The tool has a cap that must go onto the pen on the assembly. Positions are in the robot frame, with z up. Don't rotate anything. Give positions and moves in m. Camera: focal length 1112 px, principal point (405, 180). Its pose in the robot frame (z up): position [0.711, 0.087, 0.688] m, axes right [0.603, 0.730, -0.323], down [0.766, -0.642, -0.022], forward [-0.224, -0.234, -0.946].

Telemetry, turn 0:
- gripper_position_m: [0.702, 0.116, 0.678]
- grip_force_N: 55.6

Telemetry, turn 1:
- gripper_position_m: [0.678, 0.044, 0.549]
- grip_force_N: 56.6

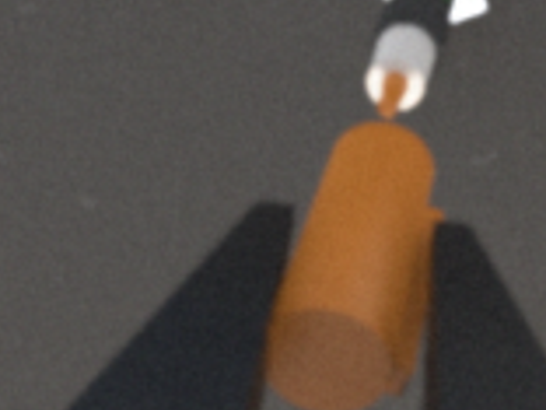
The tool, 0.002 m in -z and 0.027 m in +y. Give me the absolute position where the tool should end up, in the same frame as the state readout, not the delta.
[0.678, 0.071, 0.547]

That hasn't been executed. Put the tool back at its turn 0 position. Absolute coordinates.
[0.702, 0.116, 0.678]

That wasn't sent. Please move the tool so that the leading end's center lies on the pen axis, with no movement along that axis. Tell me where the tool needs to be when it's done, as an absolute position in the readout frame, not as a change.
[0.677, 0.043, 0.550]
